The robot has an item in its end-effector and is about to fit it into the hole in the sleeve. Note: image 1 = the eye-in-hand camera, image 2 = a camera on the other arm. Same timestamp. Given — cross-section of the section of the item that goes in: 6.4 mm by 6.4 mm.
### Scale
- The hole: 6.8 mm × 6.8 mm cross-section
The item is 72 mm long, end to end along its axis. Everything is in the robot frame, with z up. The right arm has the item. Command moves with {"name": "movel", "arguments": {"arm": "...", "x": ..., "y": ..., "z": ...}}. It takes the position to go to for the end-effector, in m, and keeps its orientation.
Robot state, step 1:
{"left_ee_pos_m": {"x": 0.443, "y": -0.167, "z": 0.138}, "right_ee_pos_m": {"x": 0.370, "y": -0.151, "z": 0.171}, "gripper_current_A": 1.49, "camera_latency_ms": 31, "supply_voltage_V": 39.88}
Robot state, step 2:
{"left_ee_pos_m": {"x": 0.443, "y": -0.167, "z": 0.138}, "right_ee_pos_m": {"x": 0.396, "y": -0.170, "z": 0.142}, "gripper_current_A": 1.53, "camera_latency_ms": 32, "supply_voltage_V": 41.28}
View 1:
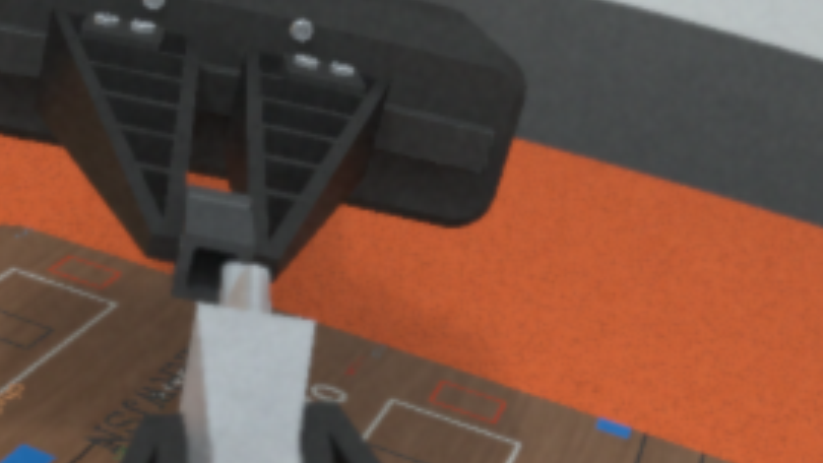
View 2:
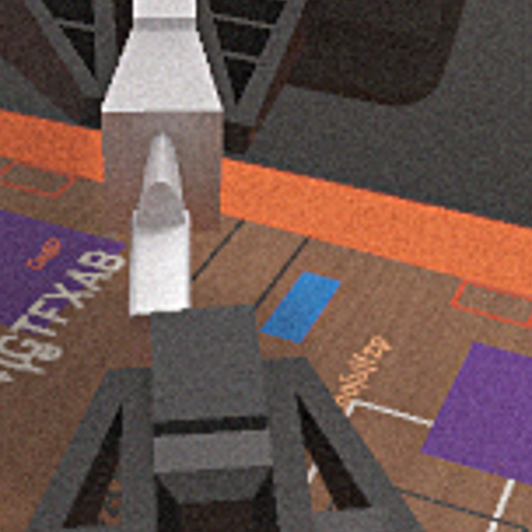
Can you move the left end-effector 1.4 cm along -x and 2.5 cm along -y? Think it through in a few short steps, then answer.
Now at {"x": 0.443, "y": -0.167, "z": 0.138}
Move by {"x": -0.014, "y": -0.025, "z": 0.000}
x: 0.443 - 0.014 = 0.429
y: -0.167 - 0.025 = -0.192
z: 0.138 + 0.000 = 0.138
Final answer: {"name": "movel", "arguments": {"arm": "left", "x": 0.429, "y": -0.192, "z": 0.138}}
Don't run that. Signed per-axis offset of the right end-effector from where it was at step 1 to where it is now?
{"x": 0.026, "y": -0.019, "z": -0.029}
